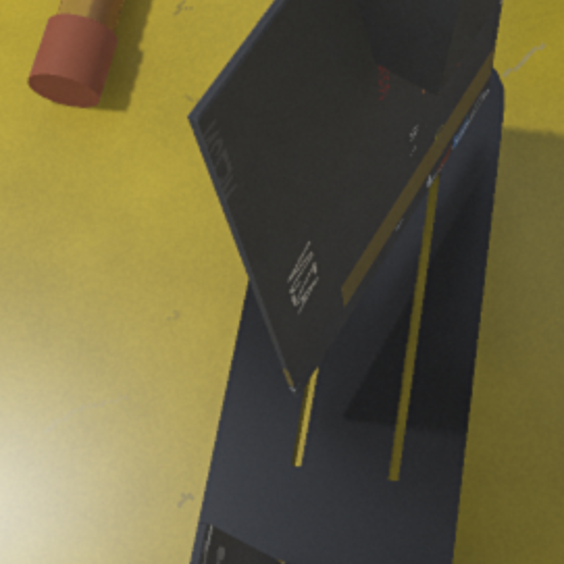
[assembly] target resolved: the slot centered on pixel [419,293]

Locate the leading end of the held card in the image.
[396, 235]
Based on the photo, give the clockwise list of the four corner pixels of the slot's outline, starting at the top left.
[436, 134], [445, 135], [398, 474], [389, 472]
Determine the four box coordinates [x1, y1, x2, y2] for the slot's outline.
[389, 134, 445, 474]
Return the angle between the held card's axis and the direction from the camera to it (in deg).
20°
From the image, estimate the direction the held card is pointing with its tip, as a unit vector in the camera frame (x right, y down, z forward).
[0.01, 0.45, 0.89]
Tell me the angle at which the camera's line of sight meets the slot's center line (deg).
17°
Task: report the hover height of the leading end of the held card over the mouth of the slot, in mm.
9.8 mm
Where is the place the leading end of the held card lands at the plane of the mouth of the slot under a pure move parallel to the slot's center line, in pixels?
[399, 256]
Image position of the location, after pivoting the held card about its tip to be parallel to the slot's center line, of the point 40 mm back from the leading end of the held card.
[380, 117]
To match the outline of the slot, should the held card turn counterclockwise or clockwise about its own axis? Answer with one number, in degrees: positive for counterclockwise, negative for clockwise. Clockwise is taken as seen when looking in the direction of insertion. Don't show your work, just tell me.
22
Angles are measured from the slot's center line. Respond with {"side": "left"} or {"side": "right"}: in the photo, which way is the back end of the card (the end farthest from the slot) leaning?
{"side": "right"}
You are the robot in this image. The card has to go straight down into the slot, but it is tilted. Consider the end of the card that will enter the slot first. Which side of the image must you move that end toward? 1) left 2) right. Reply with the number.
2
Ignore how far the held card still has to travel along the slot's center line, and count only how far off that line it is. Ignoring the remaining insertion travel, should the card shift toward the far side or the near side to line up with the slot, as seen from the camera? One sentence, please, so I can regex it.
It should shift toward the near side.
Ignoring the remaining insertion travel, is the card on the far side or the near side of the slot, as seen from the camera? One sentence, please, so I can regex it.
It is on the far side.
